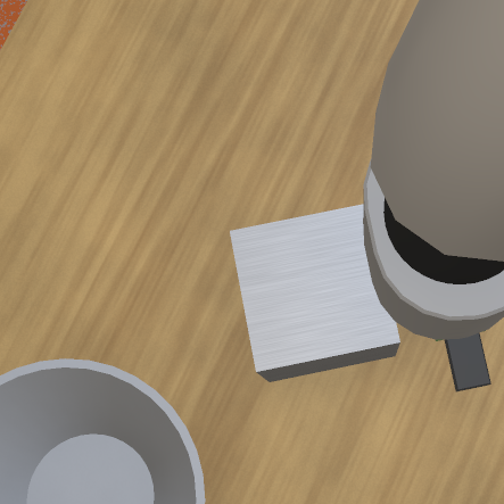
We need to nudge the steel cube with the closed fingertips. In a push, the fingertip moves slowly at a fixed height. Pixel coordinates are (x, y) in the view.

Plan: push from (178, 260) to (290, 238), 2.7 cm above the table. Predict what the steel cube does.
It slides, and turns clockwise by about 20° (seen from above).
